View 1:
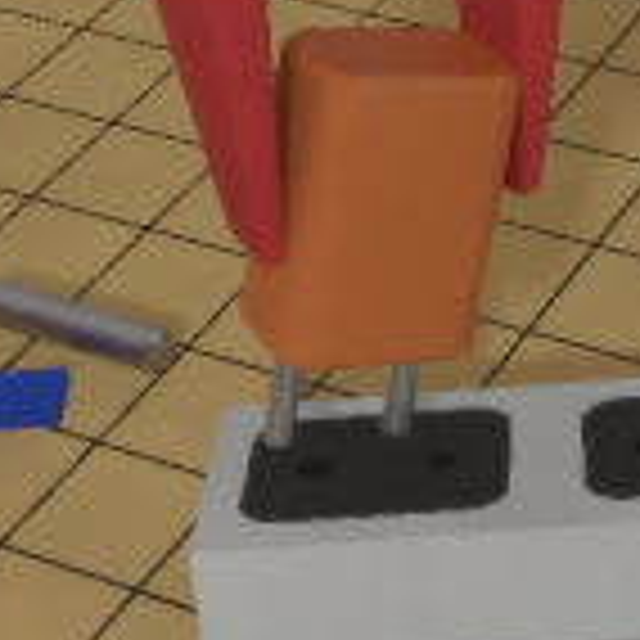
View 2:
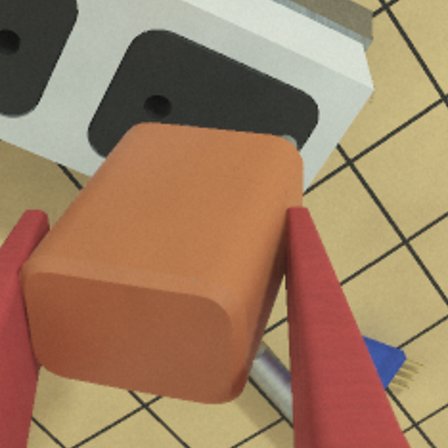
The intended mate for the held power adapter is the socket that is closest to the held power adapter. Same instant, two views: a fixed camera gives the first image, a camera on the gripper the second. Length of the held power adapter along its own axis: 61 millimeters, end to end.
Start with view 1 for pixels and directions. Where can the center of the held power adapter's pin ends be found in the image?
(336, 436)
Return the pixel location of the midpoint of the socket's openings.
(378, 462)
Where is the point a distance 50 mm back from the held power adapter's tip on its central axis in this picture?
(391, 125)
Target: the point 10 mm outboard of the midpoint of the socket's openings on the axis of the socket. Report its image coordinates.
(371, 403)
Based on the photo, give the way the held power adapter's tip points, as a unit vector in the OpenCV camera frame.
[-0.19, 0.92, 0.35]
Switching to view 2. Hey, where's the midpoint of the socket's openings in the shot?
(201, 126)
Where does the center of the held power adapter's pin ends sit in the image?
(236, 138)
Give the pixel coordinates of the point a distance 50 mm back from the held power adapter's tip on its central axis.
(152, 292)
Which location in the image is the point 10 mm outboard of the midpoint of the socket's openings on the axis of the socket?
(200, 154)
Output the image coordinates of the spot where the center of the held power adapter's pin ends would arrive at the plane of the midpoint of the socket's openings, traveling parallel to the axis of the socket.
(236, 118)
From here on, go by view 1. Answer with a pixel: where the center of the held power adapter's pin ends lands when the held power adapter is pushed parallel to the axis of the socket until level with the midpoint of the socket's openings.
(342, 480)
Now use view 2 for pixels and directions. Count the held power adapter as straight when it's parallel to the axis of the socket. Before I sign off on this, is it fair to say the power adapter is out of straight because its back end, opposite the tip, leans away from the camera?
No
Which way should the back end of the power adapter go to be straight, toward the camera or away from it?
Away from the camera, by 5°.
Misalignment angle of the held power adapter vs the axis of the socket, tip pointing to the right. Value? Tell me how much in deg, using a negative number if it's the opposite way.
+14
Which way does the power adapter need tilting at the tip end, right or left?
Left
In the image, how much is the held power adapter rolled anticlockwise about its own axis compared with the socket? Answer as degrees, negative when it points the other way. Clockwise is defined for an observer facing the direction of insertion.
+28
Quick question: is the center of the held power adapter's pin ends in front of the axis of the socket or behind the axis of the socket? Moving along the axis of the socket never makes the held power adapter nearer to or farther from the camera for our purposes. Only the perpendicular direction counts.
in front
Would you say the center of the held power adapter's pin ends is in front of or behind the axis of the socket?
in front
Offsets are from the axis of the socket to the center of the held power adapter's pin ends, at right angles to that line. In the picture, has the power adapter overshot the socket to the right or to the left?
It has overshot to the right.
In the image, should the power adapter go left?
Yes
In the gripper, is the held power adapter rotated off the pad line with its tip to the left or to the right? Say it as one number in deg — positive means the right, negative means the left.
+14
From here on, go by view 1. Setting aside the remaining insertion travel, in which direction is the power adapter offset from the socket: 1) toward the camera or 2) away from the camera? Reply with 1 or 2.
1
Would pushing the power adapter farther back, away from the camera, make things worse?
No
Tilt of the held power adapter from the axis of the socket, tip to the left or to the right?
left
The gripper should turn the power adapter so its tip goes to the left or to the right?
So the tip goes to the right.
